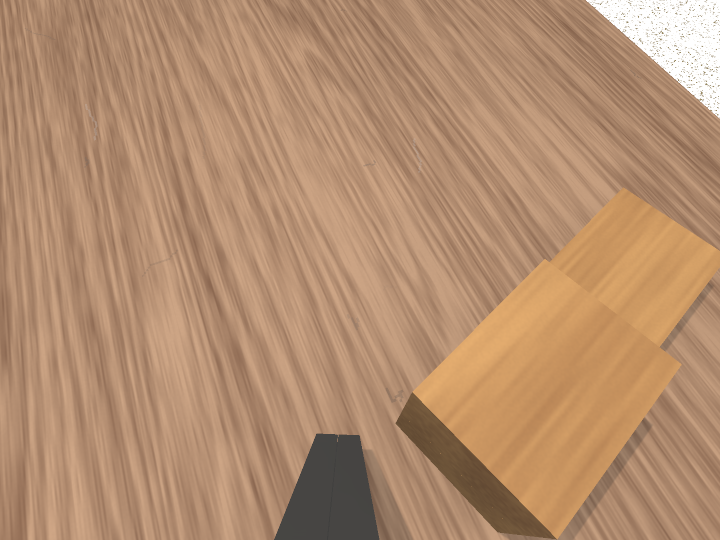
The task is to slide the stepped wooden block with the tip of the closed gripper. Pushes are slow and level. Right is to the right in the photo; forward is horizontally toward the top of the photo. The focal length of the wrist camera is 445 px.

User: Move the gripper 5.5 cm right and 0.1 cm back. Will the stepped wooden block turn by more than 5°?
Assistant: Yes.

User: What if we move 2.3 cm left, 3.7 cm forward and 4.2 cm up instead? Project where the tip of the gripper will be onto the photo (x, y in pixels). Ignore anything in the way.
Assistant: (236, 262)
